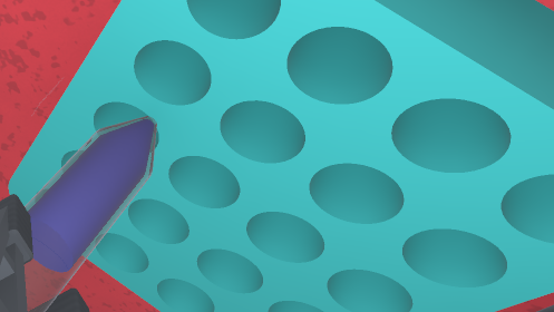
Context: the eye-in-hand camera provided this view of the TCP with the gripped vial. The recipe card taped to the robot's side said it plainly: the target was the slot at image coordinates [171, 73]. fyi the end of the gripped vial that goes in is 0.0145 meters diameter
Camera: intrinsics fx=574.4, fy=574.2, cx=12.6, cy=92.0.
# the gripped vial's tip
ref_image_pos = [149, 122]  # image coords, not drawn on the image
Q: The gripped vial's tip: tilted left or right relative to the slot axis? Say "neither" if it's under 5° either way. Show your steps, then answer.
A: Tip at [149, 122]
30 mm back along its center line: [77, 206]
If it were straight, that would be at [96, 219]
The difference has a component of 23.0 px left
At about 5.36 px/mm, that's 23.0 / 5.36 = 4.3 mm
Its tail end leans asin(4.3 / 30) = 8° that way, so its tip points right
Answer: Right
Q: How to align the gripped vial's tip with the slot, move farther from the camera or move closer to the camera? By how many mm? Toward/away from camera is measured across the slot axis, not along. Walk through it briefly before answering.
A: Tip at [149, 122], slot at [171, 73]
Gap along the axis ≈ 1.9 mm
Pushed straight in, it lands at [152, 117]
Its miss has a component of 47.7 px farther from the camera
Scale that way ≈ 3.47 px/mm
Offset = 47.7 / 3.47 = 13.7 mm
Answer: Closer, 13.7 mm
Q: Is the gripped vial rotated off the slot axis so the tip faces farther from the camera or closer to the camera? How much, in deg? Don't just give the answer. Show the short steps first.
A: If it were straight, the gripped vial would be seen about 44° from end-on
It's seen about 44° from end-on
Its tail end leans 44 - 44 = 0°
Answer: 0°
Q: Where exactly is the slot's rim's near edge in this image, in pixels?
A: [186, 45]
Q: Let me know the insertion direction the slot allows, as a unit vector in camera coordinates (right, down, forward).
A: [0.49, -0.58, 0.65]
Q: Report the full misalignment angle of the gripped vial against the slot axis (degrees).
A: 8°
